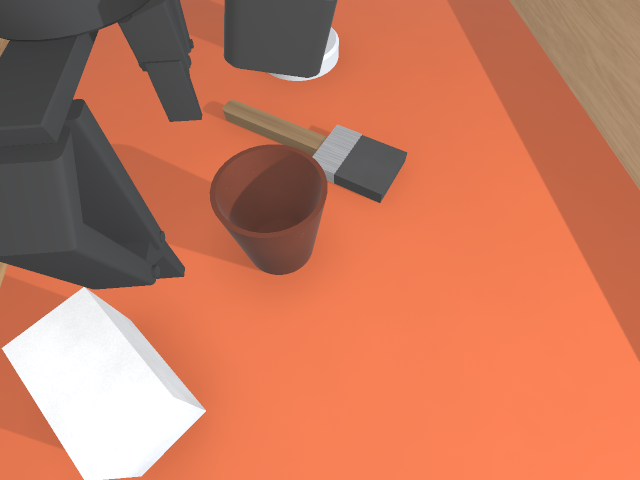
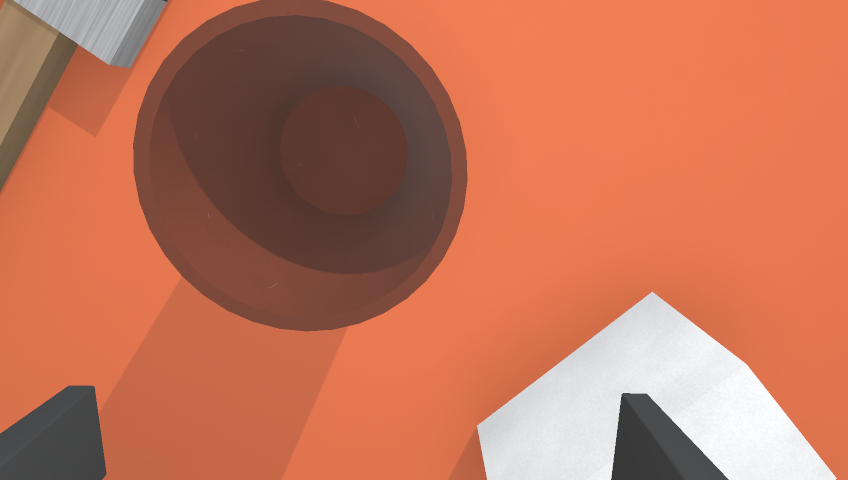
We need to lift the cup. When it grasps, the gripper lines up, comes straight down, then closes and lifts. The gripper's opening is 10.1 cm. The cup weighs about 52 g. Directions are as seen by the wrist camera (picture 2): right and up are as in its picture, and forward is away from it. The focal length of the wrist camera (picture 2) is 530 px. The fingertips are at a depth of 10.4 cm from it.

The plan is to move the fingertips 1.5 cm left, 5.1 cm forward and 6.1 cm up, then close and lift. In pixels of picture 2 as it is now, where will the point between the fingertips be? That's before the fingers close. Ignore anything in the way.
(331, 162)

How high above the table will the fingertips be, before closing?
3.7 cm

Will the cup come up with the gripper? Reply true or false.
true

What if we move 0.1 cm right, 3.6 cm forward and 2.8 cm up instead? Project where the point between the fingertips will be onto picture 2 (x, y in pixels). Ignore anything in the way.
(381, 280)
